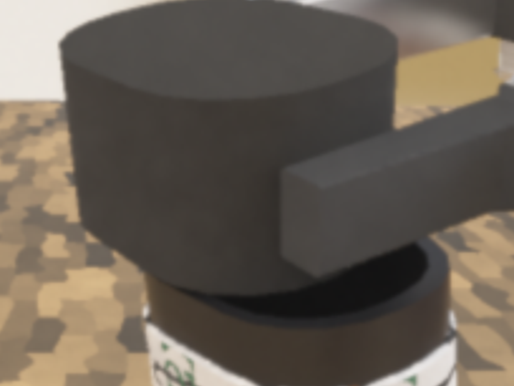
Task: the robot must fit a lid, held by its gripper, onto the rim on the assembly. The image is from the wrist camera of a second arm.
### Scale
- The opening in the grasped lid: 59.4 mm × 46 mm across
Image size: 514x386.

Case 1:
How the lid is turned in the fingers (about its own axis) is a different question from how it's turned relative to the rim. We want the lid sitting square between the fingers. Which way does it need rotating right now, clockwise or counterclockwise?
It needs rotating clockwise, by 2°.
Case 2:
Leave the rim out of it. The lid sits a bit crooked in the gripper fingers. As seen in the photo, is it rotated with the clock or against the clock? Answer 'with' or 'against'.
against
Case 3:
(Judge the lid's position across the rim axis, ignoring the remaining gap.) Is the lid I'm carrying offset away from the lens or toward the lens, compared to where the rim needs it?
It's offset away from the lens.
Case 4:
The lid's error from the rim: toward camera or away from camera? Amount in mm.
Away from camera, 14.7 mm.
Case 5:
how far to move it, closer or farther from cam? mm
closer, 14.7 mm
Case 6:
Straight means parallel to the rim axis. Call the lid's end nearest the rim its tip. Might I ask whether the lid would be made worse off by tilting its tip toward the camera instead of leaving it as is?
No
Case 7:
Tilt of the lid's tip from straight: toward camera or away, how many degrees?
Away, 4°
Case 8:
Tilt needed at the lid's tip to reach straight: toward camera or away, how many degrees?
Toward, 4°
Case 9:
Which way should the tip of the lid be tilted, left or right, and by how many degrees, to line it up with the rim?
Right, 3 degrees
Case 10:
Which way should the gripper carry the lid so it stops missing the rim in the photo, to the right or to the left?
It should carry it to the right.
